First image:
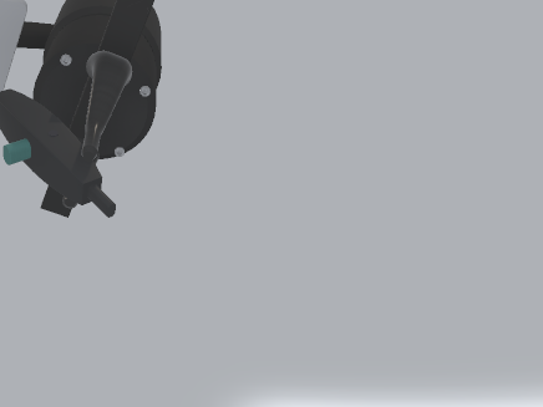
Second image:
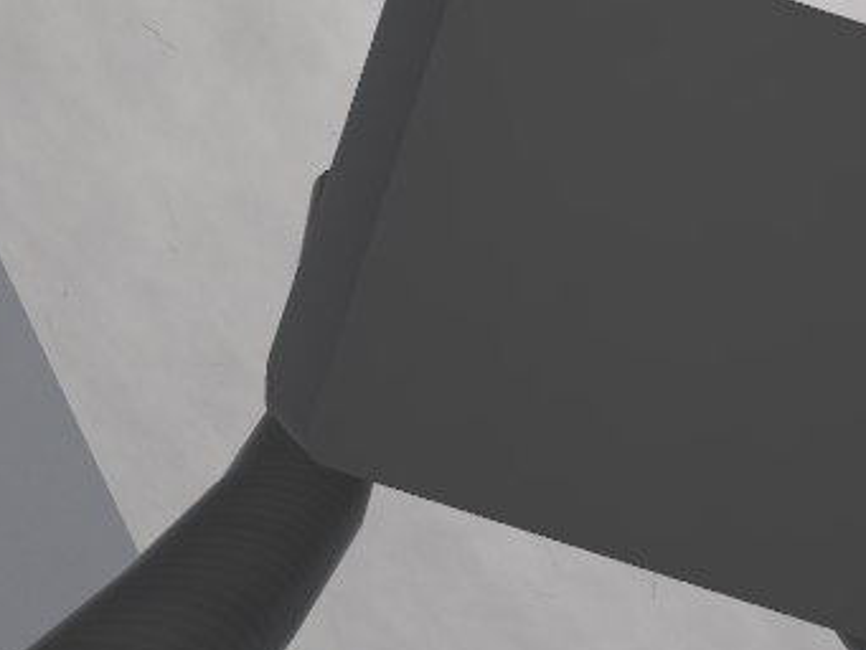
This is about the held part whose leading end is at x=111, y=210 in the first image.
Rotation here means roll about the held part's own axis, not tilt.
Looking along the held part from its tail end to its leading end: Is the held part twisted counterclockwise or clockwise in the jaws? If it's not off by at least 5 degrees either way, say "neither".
clockwise

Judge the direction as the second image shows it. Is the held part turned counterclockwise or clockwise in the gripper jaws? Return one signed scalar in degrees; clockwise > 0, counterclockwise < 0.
18.0

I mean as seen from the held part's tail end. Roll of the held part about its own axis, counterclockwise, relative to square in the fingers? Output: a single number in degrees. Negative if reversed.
-18.0

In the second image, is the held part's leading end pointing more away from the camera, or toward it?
away
